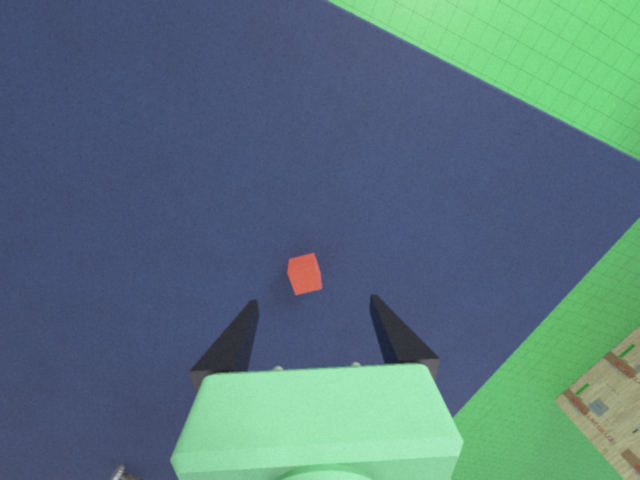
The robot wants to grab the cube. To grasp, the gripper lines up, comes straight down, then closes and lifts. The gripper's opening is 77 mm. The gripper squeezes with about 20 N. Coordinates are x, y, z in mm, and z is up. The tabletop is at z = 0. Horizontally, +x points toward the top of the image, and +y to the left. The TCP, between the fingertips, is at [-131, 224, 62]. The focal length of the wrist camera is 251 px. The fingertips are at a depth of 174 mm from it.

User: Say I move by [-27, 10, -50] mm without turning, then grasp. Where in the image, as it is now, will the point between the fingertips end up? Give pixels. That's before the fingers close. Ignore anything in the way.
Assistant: [302, 293]

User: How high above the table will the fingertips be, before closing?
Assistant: 12 mm

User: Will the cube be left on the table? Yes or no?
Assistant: Yes
